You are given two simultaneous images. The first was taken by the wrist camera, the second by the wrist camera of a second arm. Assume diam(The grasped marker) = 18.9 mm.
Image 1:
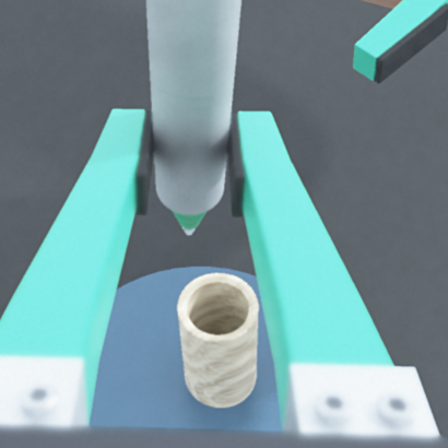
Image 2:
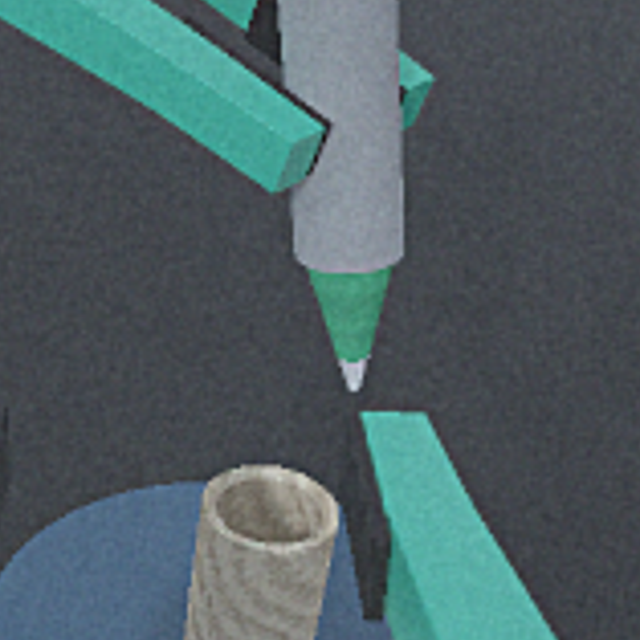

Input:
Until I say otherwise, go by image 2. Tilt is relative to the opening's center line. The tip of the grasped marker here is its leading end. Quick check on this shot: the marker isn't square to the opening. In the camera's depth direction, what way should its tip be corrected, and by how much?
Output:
Away from the camera, 2°

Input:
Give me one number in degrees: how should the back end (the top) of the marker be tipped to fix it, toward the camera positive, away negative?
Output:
+2°

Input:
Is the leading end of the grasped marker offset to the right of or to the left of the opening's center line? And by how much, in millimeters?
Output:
right, 11.4 mm

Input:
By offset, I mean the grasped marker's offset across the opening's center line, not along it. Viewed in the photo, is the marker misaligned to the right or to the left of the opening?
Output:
Right

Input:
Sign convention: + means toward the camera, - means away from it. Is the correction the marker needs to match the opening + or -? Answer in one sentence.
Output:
The correction is +.

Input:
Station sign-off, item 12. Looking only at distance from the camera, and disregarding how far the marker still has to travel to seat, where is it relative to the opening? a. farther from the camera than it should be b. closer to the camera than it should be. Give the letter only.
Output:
a

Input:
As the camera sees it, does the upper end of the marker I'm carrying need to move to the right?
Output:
Yes

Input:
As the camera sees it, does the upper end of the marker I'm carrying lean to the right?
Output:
No
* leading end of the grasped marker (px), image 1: (189, 232)
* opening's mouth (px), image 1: (217, 305)
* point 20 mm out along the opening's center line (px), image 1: (216, 268)
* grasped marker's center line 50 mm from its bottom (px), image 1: (190, 136)
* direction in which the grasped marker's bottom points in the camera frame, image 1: [0.01, 0.56, 0.83]
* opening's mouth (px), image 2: (270, 505)
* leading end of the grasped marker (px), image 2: (354, 387)
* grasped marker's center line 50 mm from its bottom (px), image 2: (343, 123)
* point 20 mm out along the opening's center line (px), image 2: (284, 418)
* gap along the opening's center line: 27.5 mm
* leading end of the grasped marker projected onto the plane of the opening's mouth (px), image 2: (331, 508)
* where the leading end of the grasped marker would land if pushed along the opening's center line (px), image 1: (193, 284)

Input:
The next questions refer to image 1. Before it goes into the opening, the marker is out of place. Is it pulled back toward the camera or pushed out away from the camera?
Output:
Pushed out

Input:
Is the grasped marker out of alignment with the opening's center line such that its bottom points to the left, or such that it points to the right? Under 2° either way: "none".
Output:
left

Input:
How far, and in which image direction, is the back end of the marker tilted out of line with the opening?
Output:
3° to the right
